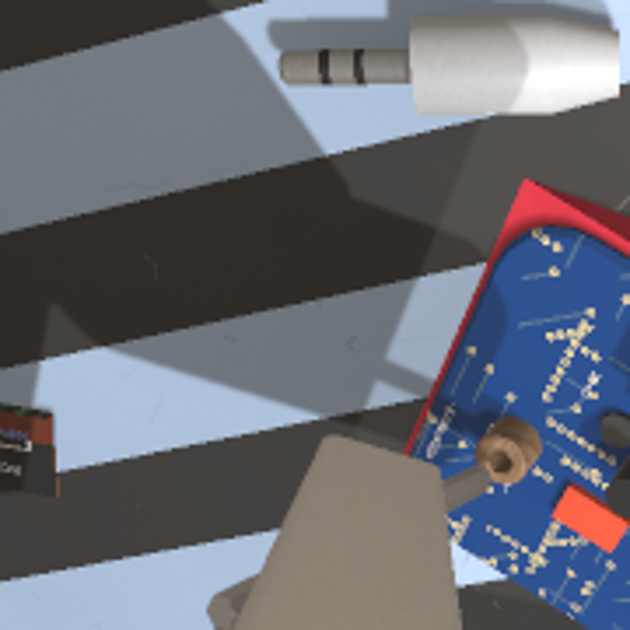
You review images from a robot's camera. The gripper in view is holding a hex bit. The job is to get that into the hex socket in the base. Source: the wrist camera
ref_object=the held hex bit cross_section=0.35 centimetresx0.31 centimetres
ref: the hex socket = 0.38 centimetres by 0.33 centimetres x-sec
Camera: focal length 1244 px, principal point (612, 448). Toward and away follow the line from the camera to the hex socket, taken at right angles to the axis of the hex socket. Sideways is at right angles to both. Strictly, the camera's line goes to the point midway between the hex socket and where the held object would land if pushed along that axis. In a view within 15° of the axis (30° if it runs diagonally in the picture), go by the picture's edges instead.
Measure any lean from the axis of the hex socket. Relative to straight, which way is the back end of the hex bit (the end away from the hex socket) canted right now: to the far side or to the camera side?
Camera side

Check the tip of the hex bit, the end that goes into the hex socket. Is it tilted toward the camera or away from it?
Away from it

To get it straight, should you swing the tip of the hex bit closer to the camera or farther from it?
closer

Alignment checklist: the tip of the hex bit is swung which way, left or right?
right

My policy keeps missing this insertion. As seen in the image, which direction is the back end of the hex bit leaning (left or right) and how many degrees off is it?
Left, 12 degrees

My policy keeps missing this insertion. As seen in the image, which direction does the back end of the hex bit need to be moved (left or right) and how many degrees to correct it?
Right, 12 degrees
